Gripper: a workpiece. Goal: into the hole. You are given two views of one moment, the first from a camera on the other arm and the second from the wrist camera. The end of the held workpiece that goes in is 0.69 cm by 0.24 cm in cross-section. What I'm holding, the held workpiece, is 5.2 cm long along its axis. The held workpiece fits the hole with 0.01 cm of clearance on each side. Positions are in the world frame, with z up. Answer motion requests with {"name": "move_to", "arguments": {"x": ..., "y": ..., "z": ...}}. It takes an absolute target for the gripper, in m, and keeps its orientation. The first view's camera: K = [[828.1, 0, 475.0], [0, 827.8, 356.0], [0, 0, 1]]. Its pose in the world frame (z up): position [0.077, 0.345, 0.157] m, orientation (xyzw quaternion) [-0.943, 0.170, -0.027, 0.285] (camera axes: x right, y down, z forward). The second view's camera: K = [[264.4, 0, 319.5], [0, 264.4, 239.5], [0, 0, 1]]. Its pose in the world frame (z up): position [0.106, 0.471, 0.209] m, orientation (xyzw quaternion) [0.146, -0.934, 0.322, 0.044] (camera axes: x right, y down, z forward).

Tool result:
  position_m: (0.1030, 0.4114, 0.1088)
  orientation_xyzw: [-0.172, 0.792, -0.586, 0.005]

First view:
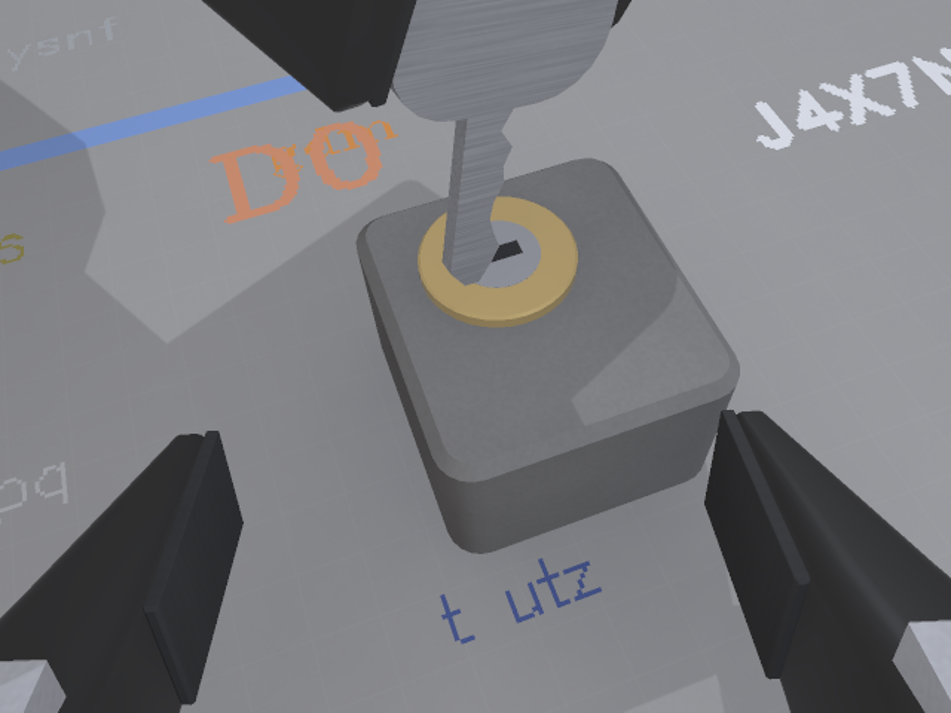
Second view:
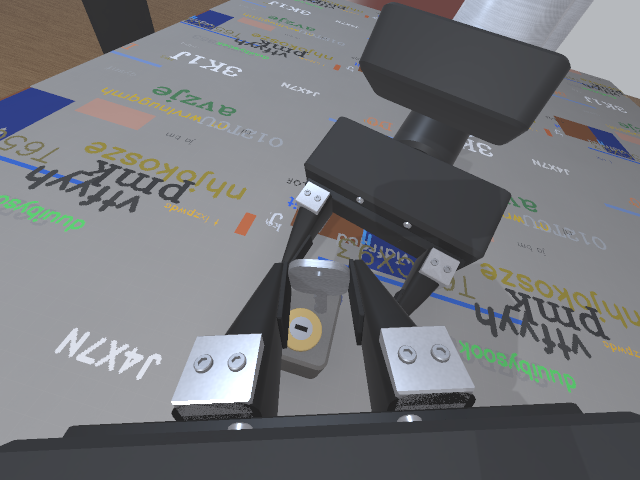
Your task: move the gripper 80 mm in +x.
{"name": "move_to", "arguments": {"x": 0.1830, "y": 0.4114, "z": 0.1088}}
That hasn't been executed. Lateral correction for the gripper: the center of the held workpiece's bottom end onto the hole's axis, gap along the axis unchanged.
{"name": "move_to", "arguments": {"x": 0.1103, "y": 0.4204, "z": 0.1088}}
